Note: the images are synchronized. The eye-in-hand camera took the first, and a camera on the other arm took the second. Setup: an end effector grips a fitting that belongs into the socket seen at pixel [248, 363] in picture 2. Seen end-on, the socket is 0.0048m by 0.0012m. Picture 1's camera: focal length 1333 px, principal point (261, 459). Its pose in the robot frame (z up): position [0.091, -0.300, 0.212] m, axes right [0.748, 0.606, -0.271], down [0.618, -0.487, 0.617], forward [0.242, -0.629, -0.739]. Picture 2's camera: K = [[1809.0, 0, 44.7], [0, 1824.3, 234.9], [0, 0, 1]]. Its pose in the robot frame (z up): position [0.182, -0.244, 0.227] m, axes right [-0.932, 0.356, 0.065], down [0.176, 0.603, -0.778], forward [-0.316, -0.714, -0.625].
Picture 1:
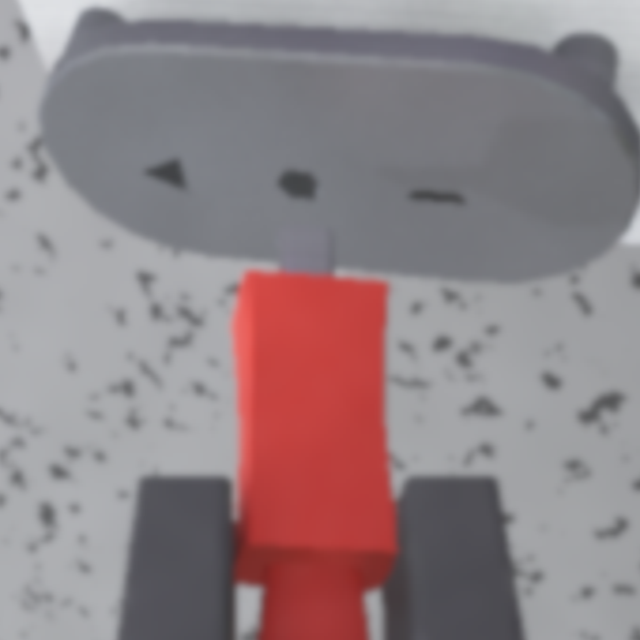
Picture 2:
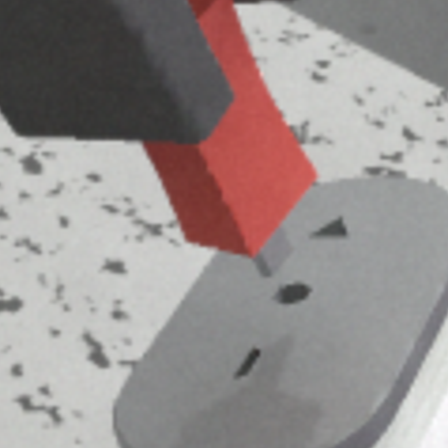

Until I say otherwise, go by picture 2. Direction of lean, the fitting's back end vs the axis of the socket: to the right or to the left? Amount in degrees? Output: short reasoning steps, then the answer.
Tip at (279, 262)
10 mm back along its center line: (239, 184)
If it were straight, that would be at (255, 169)
The difference has a component of 19.5 px to the left
At about 11.08 px/mm, that's 19.5 / 11.08 = 1.8 mm
Its back end leans asin(1.8 / 10) = 10° that way, so its tip points to the right
So: left, 10 degrees
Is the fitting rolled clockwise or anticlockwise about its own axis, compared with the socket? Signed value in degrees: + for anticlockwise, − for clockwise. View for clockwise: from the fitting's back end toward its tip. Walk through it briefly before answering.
Across its tip, its midline runs from (266, 279) to (292, 245)
Matched to the socket, that would run from (272, 279) to (286, 245)
So it's rolled about 18° clockwise
So: -18
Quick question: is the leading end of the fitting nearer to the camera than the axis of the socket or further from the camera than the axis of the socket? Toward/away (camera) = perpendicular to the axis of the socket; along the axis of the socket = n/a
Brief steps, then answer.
Picture 2: tip at (279, 262), socket at (248, 363)
Picture 1: tip at (306, 228), socket at (436, 196)
Let g be the gap along the axis, d the offset away from picture 2's camera, and s the offset to the right in picture 2
s ≈ 5.2 mm
In picture 2 it looks 8.2 mm out along the axis: 0.84 g + 0.54 d - 0.01 s = 8.2
In picture 1 it looks -9.5 mm across the axis (right is positive): -0.76 d - 0.64 s = -9.5
Solving: g = 4.6 mm, d = 8.1 mm
So: further
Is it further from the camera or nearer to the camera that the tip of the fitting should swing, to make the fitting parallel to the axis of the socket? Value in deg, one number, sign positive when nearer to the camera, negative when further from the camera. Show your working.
If it were straight, the fitting would be seen about 60° from end-on
It's seen about 51° from end-on
Its back end leans 60 - 51 = 9° nearer to the camera, so its tip points further from the camera
So: 9
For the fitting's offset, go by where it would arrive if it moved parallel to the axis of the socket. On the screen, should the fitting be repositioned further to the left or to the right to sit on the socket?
It should be repositioned further to the left.
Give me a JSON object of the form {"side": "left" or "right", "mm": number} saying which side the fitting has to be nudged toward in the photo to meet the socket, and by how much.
{"side": "left", "mm": 5.2}
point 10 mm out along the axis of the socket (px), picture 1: (413, 297)
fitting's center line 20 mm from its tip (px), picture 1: (310, 454)
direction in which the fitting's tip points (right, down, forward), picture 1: [0.00, -0.91, 0.42]
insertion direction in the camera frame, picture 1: [0.23, -0.87, 0.44]
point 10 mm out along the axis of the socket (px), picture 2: (222, 270)
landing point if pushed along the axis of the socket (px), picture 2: (290, 303)
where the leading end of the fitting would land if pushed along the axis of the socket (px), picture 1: (319, 183)
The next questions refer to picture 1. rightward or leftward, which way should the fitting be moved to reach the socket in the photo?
rightward
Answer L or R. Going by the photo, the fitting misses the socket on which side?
L
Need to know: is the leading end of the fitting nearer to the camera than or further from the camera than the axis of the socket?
further
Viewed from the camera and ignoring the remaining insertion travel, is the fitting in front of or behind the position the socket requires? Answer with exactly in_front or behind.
behind
